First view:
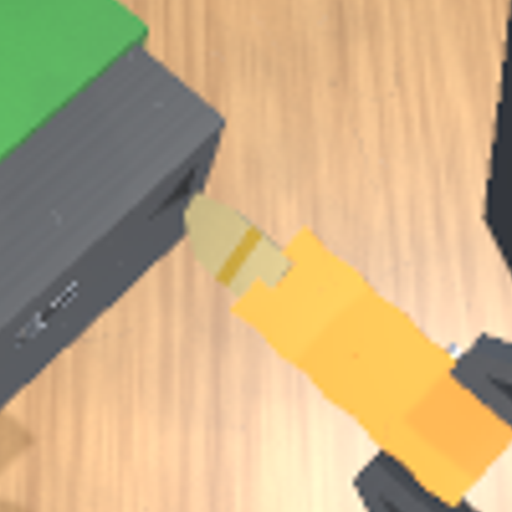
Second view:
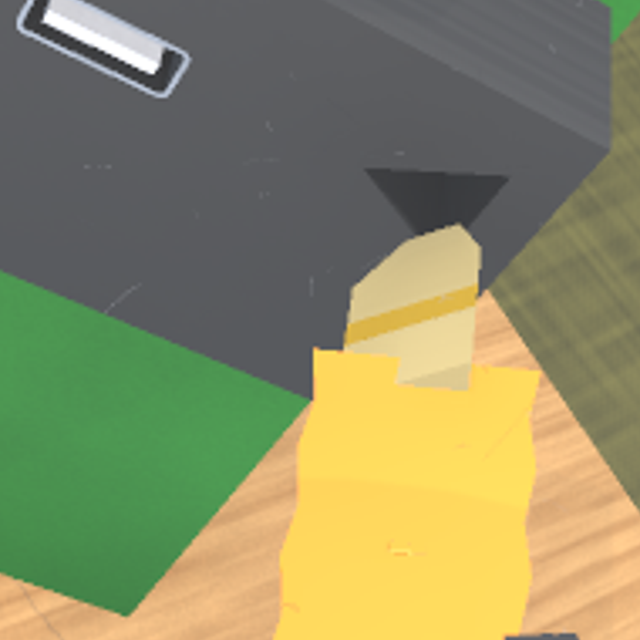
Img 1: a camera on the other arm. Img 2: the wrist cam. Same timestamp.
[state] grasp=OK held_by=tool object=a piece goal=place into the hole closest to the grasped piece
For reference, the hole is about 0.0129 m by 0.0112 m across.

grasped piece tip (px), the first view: [194, 201]
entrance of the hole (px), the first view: [178, 192]
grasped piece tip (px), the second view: [440, 244]
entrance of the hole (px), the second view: [437, 203]
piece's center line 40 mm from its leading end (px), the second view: [403, 601]
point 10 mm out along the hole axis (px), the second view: [429, 284]
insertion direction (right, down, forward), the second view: [0.01, -0.79, 0.61]
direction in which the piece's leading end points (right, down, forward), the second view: [0.01, -0.76, 0.65]
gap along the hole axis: 2.6 mm
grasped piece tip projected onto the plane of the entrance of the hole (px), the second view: [441, 223]
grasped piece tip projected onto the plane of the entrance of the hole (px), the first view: [183, 190]
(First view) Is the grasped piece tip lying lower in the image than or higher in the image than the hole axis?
higher
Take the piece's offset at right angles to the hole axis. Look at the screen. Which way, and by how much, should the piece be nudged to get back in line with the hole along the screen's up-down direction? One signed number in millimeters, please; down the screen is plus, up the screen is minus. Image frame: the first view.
+0.7 mm
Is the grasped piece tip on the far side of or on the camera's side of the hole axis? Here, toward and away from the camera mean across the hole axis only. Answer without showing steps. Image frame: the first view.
far side
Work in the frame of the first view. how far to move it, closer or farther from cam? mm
closer, 2.3 mm
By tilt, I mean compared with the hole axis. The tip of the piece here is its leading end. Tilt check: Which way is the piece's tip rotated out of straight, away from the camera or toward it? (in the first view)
The tip is rotated 3° away from the camera.
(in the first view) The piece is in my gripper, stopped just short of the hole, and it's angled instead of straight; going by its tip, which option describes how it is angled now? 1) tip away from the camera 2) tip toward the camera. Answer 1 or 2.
1
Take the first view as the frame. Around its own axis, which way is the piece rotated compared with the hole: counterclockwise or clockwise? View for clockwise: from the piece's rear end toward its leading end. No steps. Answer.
counterclockwise
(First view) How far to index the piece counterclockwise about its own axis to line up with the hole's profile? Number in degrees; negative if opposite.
-27
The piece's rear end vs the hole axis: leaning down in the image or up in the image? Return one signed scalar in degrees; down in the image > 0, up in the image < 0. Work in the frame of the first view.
+1
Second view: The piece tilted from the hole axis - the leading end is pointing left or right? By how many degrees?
right, 1 deg
